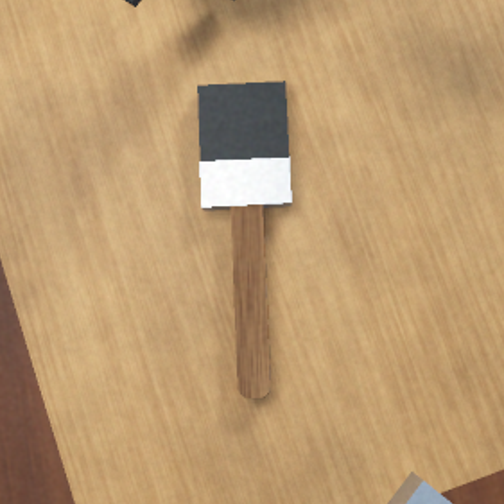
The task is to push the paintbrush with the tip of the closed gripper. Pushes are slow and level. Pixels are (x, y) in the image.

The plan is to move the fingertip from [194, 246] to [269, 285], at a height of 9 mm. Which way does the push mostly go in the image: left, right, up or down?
right

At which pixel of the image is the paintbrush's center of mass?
[247, 203]

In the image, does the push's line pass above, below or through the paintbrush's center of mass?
Below it

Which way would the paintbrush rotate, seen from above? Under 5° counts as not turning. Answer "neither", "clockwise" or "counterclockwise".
counterclockwise
